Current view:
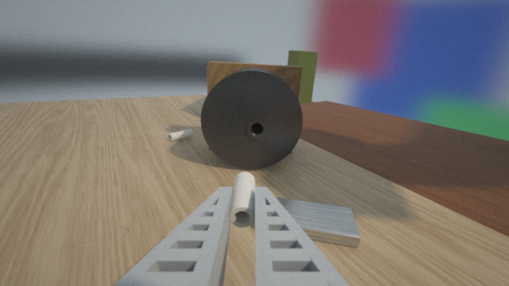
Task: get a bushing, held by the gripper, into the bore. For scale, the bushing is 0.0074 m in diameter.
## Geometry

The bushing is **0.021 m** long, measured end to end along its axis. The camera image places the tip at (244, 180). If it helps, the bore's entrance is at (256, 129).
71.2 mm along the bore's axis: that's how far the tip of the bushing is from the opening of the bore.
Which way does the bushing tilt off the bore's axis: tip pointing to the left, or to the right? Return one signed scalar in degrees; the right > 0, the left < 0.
-1
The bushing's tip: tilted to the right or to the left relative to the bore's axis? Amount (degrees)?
left, 1°
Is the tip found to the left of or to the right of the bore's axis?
left
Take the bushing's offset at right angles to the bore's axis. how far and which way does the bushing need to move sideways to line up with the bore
4.4 mm right
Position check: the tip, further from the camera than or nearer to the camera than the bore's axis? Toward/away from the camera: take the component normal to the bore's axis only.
nearer
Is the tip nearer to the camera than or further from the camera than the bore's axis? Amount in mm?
nearer, 2.2 mm
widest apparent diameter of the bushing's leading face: 20 px
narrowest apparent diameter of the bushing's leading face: 18 px
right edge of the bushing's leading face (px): (254, 181)
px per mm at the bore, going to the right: 1.5
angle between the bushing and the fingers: 0°
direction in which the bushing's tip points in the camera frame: [0.00, -0.35, 0.94]
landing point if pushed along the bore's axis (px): (250, 125)
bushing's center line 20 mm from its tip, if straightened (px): (241, 215)
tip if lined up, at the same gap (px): (256, 186)
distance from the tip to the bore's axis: 4.9 mm
